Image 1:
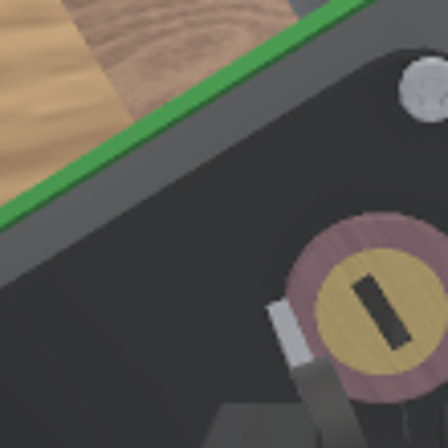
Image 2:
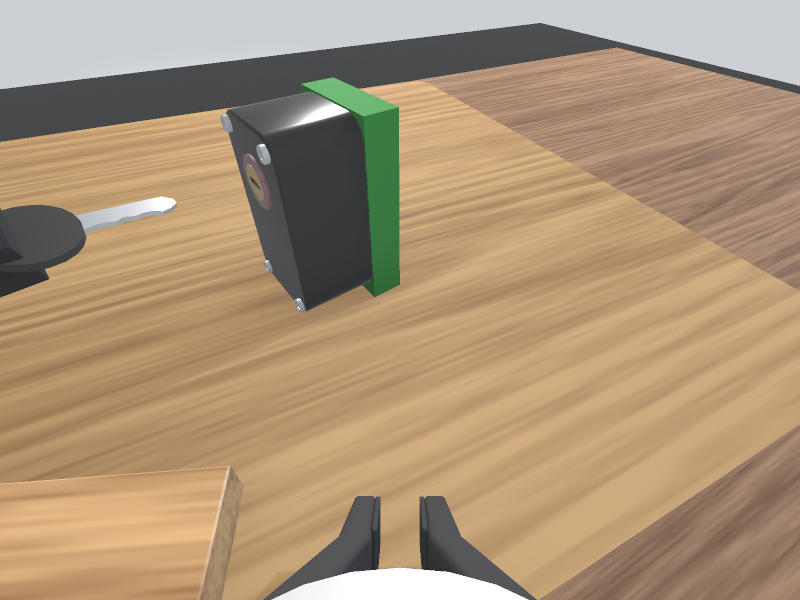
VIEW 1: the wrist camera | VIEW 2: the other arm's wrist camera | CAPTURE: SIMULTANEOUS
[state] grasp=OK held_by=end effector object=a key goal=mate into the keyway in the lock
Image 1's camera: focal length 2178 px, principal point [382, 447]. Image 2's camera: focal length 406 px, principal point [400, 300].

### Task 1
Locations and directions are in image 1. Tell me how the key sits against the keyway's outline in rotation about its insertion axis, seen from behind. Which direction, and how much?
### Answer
Clockwise, 14 degrees
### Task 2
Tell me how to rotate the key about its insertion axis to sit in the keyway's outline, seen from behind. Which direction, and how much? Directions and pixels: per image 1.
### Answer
Counterclockwise, 14 degrees
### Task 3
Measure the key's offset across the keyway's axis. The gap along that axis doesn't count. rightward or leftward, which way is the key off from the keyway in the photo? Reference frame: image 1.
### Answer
leftward
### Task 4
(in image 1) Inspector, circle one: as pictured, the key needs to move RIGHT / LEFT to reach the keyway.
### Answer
Right
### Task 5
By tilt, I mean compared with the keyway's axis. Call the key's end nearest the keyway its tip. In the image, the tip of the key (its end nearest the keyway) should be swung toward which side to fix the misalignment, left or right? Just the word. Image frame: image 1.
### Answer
right
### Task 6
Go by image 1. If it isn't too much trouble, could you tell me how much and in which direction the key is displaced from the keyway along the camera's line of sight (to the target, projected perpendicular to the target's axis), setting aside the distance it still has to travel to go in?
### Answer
6.6 mm toward the camera
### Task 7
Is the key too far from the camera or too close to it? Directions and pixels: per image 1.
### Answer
Too close to the camera, by 6.6 mm.
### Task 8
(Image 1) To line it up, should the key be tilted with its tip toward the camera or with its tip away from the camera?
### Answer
Tilt it 2° with its tip away from the camera.
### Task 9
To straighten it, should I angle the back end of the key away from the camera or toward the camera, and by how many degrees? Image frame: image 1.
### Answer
Toward the camera, 2 degrees
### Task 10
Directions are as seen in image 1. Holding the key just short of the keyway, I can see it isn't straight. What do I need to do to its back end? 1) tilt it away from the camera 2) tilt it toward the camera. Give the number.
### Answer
2
